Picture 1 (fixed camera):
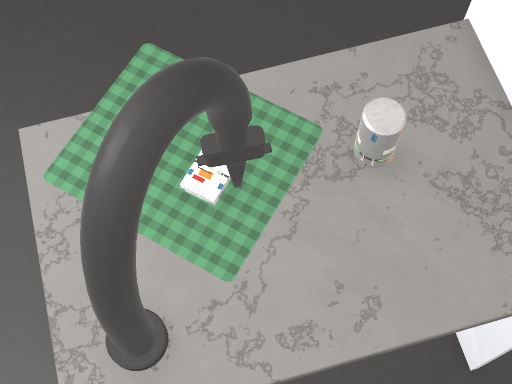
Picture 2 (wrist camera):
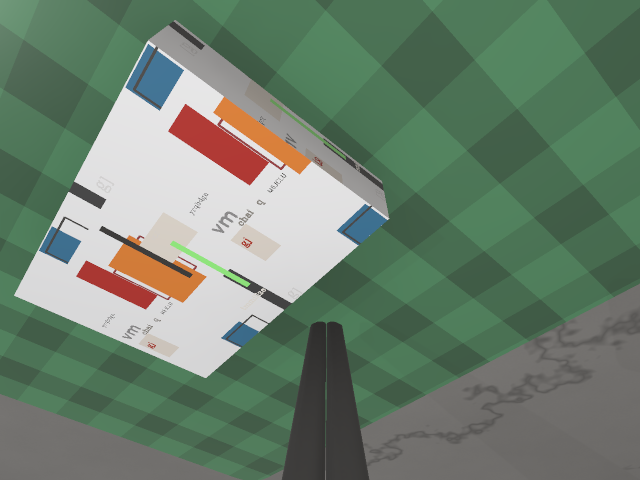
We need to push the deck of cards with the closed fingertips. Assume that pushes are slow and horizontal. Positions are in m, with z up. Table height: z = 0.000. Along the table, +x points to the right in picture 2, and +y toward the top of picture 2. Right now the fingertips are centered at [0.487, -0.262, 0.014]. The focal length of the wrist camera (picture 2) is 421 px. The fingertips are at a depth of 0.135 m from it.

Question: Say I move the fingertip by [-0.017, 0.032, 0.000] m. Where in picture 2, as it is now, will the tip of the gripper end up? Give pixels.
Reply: [265, 252]

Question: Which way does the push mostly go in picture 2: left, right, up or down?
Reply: up

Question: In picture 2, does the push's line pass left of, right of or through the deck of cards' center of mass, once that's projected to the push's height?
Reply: Right of it

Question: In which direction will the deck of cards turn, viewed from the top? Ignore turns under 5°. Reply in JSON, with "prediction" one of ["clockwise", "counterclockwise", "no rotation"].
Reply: {"prediction": "counterclockwise"}

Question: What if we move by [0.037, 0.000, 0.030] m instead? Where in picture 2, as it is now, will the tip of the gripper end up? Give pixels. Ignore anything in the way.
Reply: [464, 421]

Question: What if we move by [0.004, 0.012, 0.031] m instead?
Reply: [342, 396]

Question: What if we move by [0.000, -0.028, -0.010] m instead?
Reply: [325, 356]
